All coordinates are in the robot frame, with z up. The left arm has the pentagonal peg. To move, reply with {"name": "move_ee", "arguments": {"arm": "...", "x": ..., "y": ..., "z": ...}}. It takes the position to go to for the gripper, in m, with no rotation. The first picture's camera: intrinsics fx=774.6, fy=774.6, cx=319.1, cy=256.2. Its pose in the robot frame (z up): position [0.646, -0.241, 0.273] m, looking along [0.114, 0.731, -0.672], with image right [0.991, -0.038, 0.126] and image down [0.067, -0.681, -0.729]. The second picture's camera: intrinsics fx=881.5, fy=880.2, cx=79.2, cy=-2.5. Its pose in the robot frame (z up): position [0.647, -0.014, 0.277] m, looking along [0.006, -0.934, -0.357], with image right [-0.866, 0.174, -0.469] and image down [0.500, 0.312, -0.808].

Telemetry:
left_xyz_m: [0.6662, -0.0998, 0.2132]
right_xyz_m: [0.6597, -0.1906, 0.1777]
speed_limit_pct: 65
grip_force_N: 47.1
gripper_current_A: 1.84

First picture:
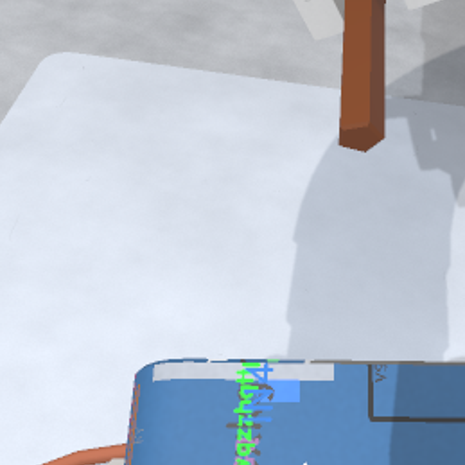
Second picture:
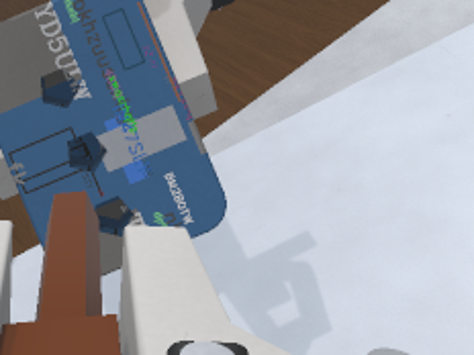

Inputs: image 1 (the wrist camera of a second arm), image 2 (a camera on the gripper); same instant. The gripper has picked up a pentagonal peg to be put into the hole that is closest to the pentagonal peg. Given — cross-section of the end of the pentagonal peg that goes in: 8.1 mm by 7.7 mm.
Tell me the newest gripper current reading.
1.84 A
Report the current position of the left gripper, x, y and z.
[0.6662, -0.0998, 0.2132]
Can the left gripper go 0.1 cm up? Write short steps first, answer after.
Now at [0.6662, -0.0998, 0.2132]
Move by [0.0000, 0.0000, 0.0010]
x: 0.6662 + 0.0000 = 0.6662
y: -0.0998 + 0.0000 = -0.0998
z: 0.2132 + 0.0010 = 0.2142
Answer: {"name": "move_ee", "arguments": {"arm": "left", "x": 0.6662, "y": -0.0998, "z": 0.2142}}
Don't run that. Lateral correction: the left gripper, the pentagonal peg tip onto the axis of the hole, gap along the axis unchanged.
{"name": "move_ee", "arguments": {"arm": "left", "x": 0.6639, "y": -0.0997, "z": 0.2129}}
